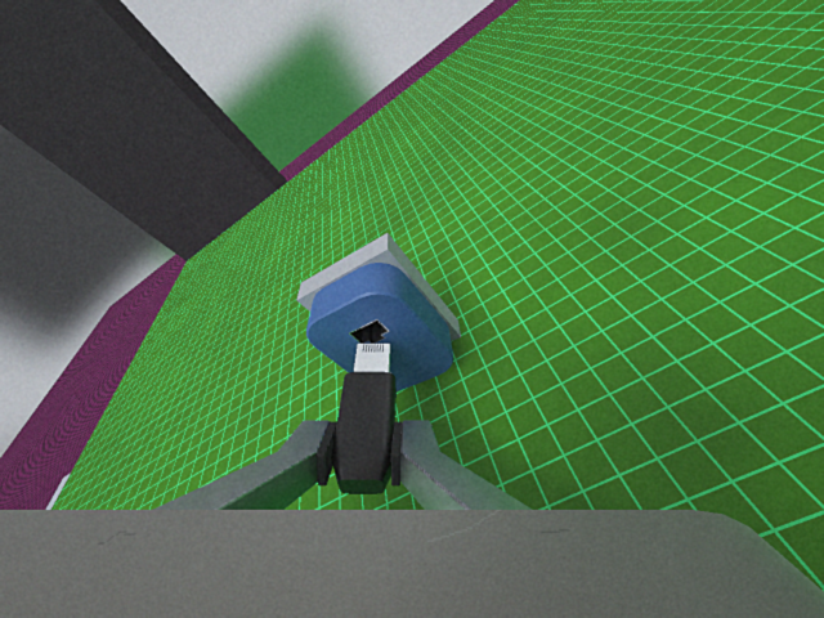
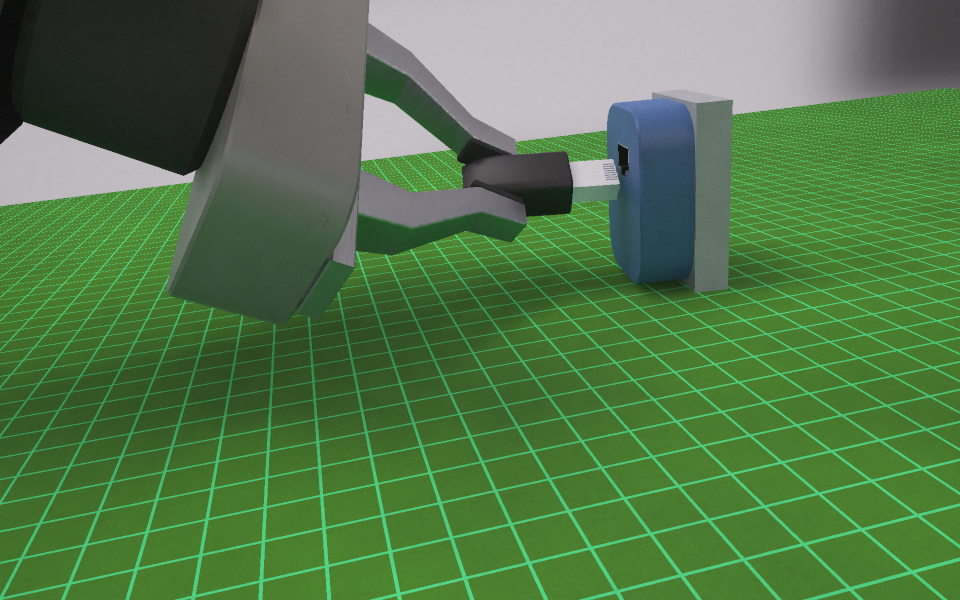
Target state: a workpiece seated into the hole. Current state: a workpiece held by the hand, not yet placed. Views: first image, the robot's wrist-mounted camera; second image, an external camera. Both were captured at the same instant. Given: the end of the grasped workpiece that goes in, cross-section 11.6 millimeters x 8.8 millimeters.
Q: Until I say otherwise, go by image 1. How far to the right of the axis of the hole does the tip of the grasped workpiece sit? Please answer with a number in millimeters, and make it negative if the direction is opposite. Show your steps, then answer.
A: Tip at [374, 349], hole at [369, 332]
Gap along the axis ≈ 1.8 mm
Pushed straight in, it lands at [374, 345]
Its miss has a component of 6.1 px to the right
Scale that way ≈ 2.75 px/mm
Offset = 6.1 / 2.75 = 2.2 mm
Answer: 2.2
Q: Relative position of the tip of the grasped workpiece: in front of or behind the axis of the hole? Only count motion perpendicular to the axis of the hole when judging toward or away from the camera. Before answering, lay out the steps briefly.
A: Image 1: tip at [374, 349], hole at [369, 332]
Image 2: tip at [615, 179], hole at [623, 157]
Let g be the gap along the axis, d the offset away from image 1's camera, and s the offset to the right in image 1
s ≈ 2.2 mm
In image 1 it looks 6.1 mm out along the axis: 0.75 g + 0.67 d - 0.01 s = 6.1
In image 2 it looks 2.7 mm out along the axis: 0.97 g + 0.18 d - 0.16 s = 2.7
Solving: g = 1.8 mm, d = 7.1 mm
Answer: behind
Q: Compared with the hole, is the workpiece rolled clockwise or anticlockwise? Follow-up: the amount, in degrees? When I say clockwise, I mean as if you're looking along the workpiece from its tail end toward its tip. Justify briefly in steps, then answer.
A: Across its tip, its midline runs from [358, 349] to [390, 349]
Matched to the hole, that would run from [361, 354] to [387, 343]
So it's rolled about 32° clockwise
Answer: clockwise, 32°
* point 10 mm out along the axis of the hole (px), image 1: [367, 354]
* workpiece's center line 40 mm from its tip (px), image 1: [364, 456]
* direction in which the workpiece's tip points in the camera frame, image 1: [0.00, -0.69, 0.72]
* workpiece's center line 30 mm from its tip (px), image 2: [521, 185]
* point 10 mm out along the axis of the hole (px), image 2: [591, 160]
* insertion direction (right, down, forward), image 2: [0.99, -0.11, 0.04]
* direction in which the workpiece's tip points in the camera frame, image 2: [1.00, -0.07, 0.01]
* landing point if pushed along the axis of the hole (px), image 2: [621, 178]
